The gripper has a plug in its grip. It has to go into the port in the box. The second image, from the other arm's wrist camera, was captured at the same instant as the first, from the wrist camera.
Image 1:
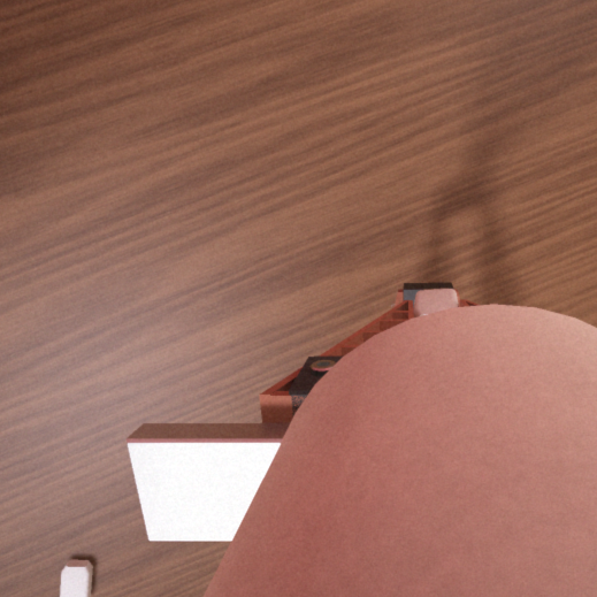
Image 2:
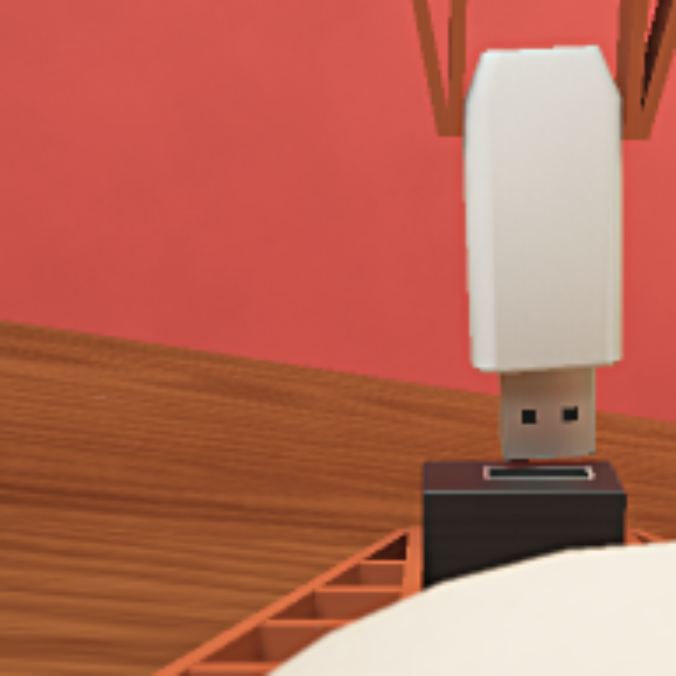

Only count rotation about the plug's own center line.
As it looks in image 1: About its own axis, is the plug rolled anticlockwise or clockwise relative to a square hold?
anticlockwise
